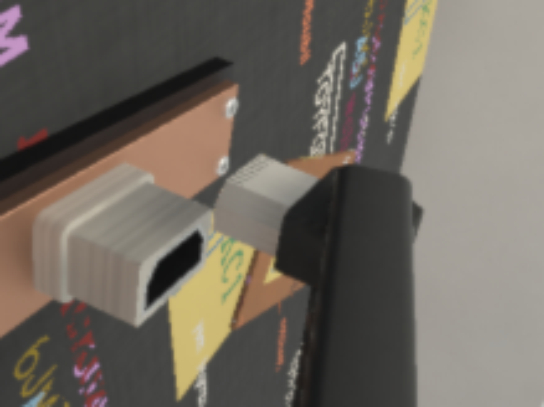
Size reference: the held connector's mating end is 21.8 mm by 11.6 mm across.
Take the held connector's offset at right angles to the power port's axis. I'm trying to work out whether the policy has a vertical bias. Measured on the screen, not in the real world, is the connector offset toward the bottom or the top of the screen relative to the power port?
Top

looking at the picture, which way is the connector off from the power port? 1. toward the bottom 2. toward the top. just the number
2

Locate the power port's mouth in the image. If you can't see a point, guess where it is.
(176, 265)

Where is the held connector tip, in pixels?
(239, 188)

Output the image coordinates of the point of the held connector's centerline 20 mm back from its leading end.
(317, 220)

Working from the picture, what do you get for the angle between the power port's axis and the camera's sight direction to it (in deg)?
67°

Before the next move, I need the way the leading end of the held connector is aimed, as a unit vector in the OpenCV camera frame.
[-0.91, -0.37, 0.17]

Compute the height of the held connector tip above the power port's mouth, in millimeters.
6 mm

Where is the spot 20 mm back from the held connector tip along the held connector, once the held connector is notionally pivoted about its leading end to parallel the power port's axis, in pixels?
(317, 220)

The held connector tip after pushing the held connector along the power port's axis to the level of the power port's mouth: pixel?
(215, 177)
